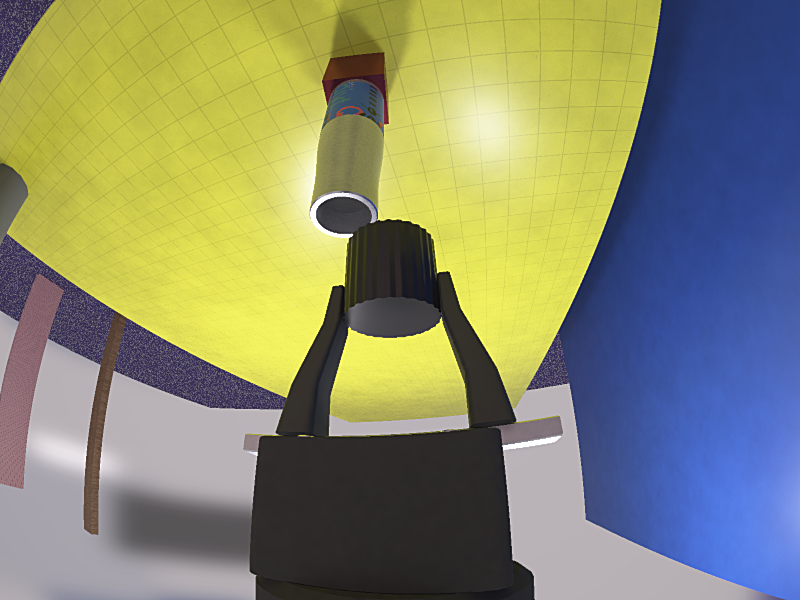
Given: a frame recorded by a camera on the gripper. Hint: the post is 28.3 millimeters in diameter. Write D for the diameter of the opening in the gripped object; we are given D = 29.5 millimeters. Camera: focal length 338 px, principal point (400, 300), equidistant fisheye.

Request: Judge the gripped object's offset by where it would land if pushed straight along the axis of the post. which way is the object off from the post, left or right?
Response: right

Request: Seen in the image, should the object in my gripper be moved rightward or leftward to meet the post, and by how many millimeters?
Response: Leftward, 19 mm

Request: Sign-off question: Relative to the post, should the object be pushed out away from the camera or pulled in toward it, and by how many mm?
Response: In toward the camera, 2 mm

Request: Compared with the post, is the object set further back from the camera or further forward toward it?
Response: Further back
